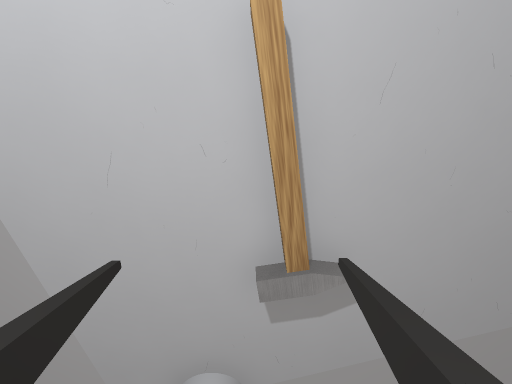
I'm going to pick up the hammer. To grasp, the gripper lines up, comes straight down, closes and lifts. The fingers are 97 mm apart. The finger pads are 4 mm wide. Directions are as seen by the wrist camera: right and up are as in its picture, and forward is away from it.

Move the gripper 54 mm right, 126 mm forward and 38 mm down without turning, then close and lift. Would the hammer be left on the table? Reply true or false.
false

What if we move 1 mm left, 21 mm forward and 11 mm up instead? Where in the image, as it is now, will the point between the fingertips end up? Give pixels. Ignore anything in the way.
(233, 229)

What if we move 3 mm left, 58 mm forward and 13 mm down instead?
(235, 255)
